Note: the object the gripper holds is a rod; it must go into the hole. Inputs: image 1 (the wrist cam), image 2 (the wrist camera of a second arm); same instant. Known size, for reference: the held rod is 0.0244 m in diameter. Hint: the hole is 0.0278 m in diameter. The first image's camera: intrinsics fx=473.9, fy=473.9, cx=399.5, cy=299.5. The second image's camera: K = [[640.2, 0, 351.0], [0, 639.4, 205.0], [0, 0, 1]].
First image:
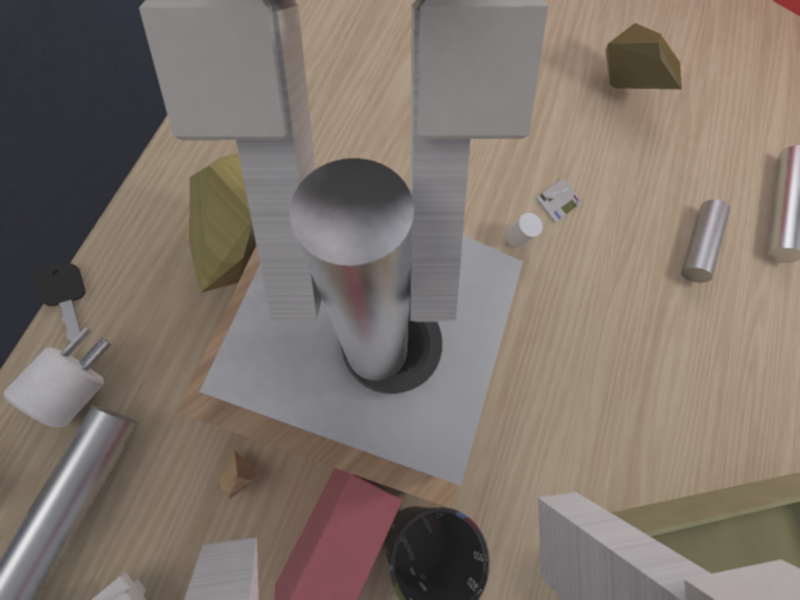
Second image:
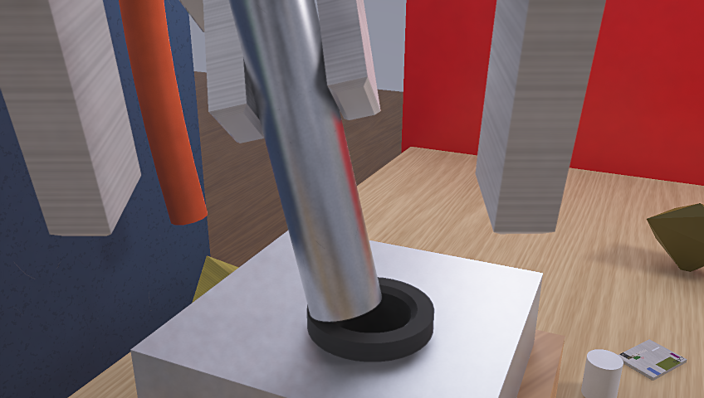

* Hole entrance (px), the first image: (394, 341)
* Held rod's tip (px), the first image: (376, 350)
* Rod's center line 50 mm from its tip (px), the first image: (369, 308)
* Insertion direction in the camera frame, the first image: [-0.23, 0.25, 0.94]
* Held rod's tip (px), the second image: (345, 304)
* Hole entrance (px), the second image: (370, 307)
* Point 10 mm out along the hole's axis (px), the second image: (370, 280)
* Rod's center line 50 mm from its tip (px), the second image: (310, 158)
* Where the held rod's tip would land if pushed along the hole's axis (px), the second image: (345, 313)
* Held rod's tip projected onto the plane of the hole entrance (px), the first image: (375, 352)
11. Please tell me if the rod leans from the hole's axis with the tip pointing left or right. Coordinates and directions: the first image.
Right
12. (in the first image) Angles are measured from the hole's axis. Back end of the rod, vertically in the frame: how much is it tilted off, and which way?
6°, up
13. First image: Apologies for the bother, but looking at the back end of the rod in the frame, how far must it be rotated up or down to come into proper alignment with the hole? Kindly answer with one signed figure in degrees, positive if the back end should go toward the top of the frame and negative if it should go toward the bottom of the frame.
-6°
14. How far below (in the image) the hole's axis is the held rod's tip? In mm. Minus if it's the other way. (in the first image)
+5
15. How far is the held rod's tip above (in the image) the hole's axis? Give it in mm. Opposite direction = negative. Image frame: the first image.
-5
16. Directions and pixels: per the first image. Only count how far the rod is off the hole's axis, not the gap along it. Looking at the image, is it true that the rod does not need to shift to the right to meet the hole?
No
